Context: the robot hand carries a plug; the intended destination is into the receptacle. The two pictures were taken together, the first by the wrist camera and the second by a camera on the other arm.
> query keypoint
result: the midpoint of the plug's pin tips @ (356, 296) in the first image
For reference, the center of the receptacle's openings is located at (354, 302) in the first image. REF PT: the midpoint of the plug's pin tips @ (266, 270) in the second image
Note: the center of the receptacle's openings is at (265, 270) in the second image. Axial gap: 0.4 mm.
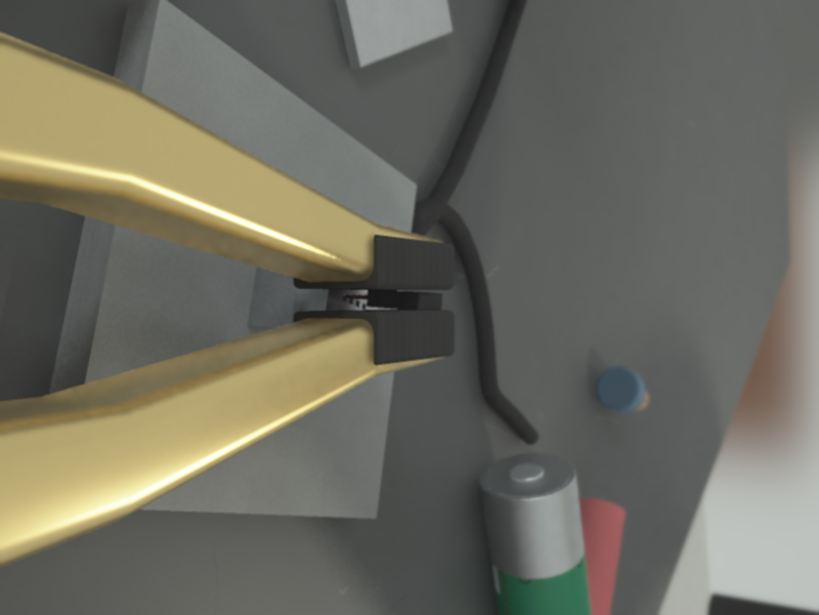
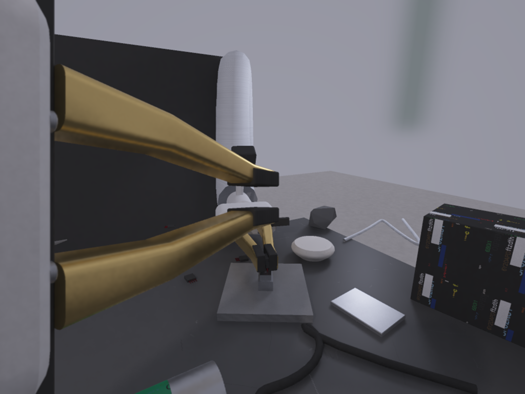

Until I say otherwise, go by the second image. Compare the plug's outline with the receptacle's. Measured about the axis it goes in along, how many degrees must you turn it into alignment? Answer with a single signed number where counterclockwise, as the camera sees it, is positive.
-14 degrees
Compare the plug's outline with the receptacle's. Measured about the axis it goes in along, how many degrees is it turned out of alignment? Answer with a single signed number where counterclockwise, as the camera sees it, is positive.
+14 degrees
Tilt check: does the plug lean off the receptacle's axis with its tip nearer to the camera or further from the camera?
further
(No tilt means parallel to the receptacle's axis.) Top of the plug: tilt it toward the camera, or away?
Away
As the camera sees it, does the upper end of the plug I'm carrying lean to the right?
No
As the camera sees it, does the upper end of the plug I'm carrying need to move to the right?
Yes
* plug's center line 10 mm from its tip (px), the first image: (397, 299)
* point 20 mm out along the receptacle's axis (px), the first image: (437, 302)
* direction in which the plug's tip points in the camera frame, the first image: [-0.89, -0.06, 0.45]
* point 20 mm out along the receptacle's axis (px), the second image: (265, 254)
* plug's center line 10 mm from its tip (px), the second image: (266, 262)
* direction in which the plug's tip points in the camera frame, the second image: [0.04, 0.95, 0.32]
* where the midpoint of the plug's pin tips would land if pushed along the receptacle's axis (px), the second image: (266, 270)
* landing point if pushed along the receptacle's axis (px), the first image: (354, 296)
